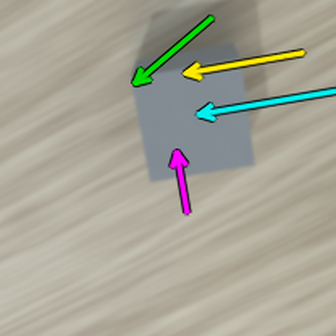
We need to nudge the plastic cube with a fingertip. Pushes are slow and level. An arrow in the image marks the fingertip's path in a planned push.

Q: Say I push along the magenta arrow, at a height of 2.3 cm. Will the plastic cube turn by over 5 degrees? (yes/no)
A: yes
